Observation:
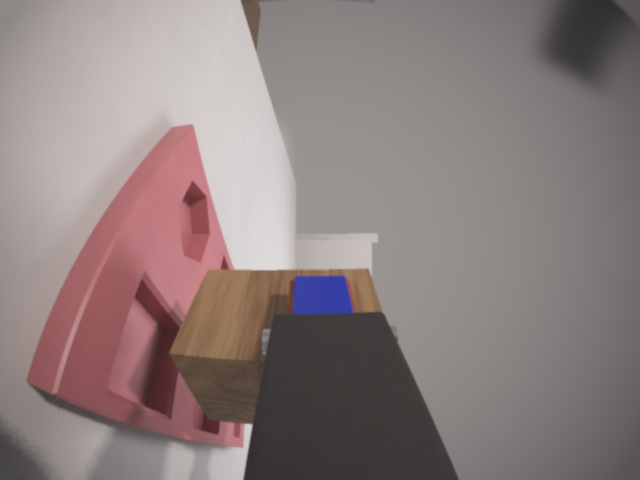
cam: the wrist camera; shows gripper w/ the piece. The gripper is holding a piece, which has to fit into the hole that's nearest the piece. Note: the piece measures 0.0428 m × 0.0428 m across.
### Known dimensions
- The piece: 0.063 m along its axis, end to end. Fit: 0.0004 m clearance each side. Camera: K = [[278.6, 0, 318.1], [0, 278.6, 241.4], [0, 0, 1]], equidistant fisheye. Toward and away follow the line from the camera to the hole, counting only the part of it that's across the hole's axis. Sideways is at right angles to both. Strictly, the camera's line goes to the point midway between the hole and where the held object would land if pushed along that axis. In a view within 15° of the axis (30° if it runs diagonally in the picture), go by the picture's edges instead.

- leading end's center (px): (205, 346)
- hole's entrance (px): (155, 354)
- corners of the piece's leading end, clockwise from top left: (207, 269), (227, 341), (208, 419), (168, 353)
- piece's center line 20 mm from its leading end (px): (255, 349)
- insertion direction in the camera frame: [-1.00, 0.01, -0.03]
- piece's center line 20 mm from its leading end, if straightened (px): (255, 349)
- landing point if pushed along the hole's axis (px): (157, 341)
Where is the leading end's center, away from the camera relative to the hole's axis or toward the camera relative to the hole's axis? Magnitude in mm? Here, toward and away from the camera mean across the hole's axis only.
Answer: away, 1.6 mm
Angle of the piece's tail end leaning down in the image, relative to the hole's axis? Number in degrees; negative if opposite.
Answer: 0
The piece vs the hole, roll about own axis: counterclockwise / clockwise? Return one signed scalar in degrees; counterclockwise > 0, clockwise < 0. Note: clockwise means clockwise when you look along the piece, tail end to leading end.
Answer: -18
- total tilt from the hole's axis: 0 deg
